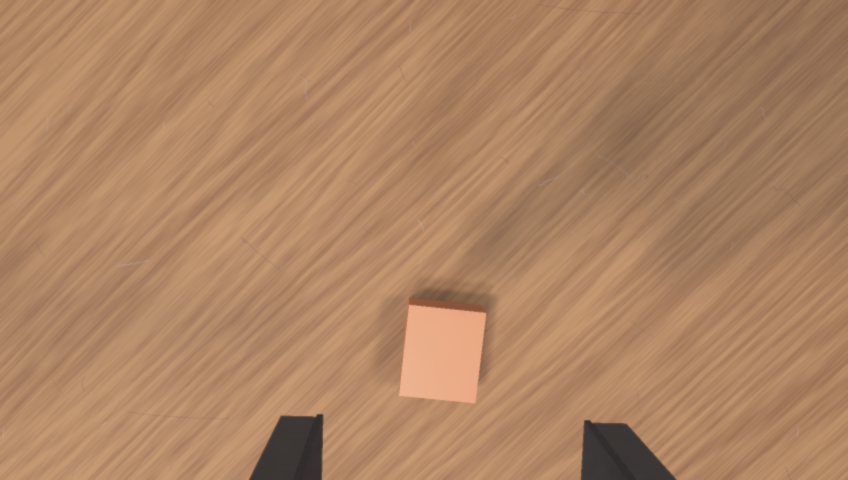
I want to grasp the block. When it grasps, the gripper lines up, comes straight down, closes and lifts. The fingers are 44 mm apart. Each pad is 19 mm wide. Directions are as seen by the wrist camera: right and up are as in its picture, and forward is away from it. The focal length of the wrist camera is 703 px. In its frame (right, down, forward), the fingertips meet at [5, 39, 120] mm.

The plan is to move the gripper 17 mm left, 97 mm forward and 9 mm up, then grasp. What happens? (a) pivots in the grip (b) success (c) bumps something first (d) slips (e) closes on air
c

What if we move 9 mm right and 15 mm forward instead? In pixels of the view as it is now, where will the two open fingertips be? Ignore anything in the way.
[379, 442] and [607, 447]

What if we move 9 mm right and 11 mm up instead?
[374, 401] and [632, 407]
